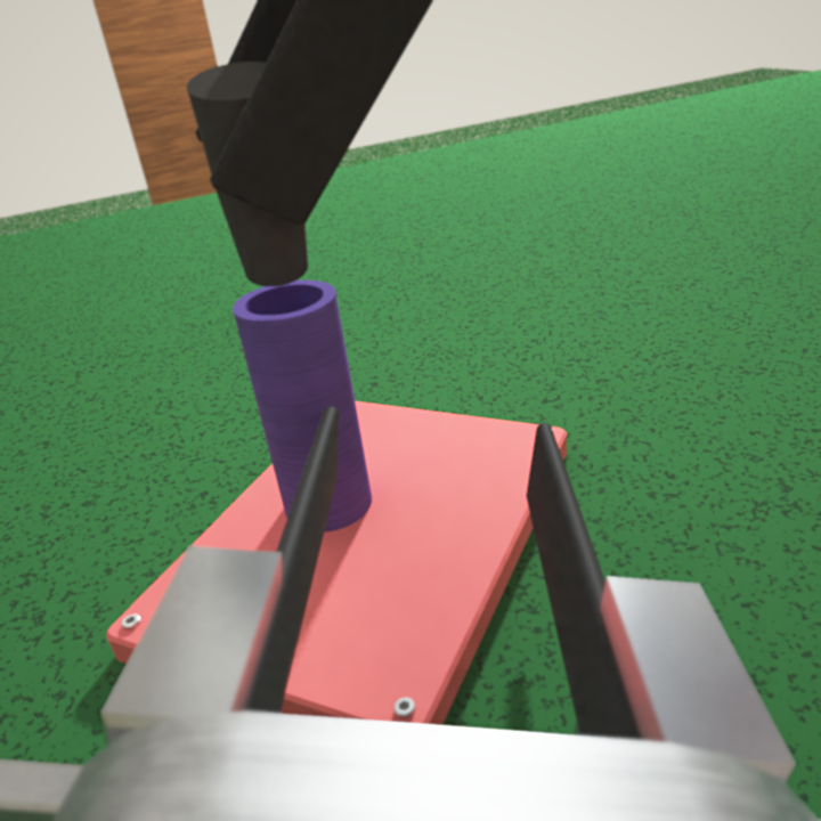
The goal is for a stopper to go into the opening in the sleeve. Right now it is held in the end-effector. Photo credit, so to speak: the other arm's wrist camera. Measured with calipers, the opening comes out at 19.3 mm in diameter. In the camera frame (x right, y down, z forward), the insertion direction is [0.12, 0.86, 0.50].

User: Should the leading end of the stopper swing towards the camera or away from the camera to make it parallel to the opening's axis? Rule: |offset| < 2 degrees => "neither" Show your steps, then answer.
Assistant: If it were straight, the stopper would be seen about 72° from end-on
It's seen about 58° from end-on
Its tail end leans 72 - 58 = 14° towards the camera, so its leading end points away from the camera
Final answer: Towards
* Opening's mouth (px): (284, 299)
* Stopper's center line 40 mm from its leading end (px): (241, 100)
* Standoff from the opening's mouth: 7.9 mm
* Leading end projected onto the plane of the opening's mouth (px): (283, 299)
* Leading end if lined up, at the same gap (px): (277, 268)
